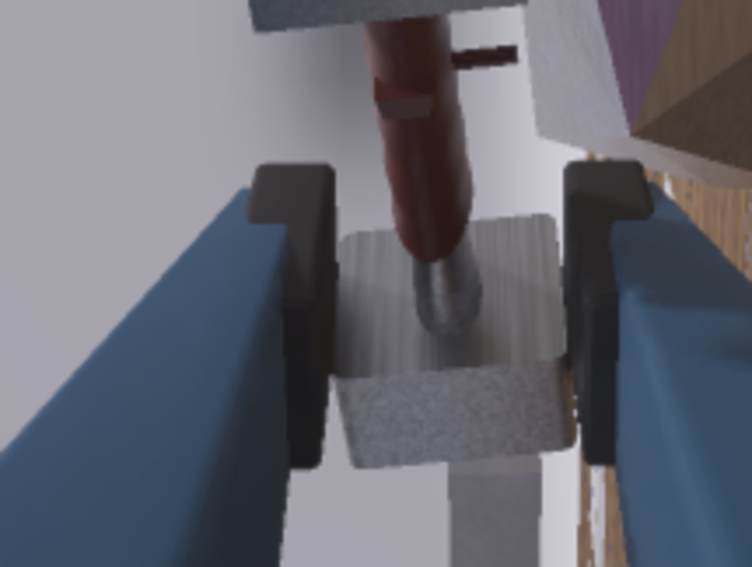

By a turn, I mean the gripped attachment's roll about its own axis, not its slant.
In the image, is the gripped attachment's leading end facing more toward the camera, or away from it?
Away
